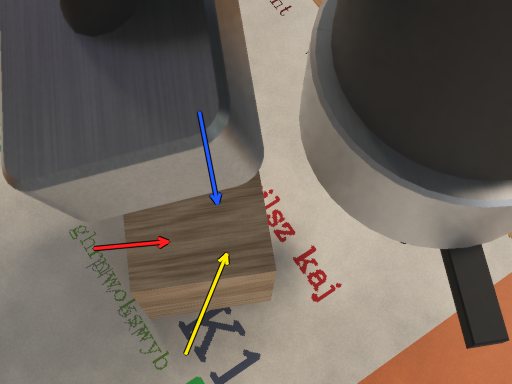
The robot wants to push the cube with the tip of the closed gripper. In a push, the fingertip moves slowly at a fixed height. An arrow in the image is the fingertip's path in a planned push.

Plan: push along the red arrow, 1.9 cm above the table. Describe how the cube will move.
It slides along with almost no turn.
